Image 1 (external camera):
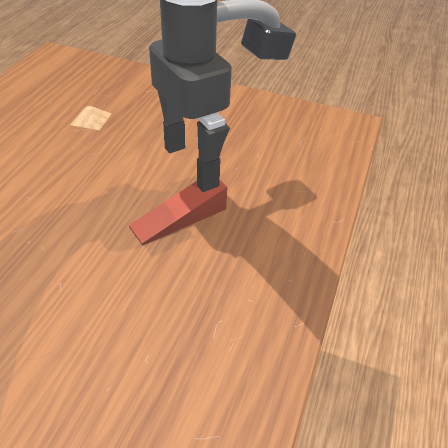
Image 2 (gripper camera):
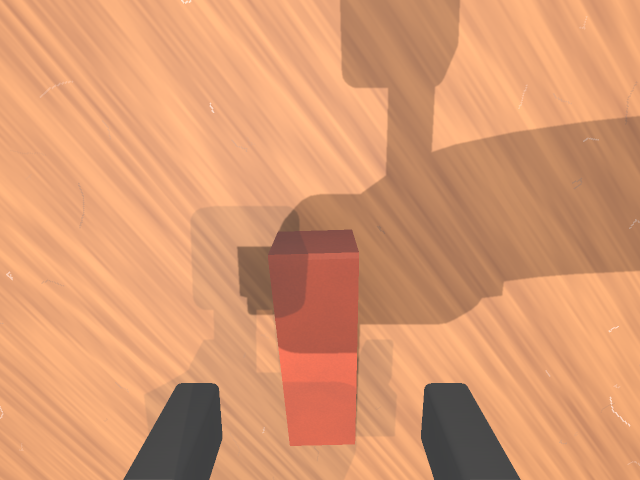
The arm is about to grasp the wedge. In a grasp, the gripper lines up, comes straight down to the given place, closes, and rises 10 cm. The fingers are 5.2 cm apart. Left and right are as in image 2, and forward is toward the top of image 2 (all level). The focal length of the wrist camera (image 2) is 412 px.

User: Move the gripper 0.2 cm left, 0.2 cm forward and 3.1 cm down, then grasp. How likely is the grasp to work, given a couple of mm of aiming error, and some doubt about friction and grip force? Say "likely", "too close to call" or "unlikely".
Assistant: unlikely

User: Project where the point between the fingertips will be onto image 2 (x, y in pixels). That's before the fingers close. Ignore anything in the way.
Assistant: (315, 343)

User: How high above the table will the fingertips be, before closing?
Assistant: 3.0 cm
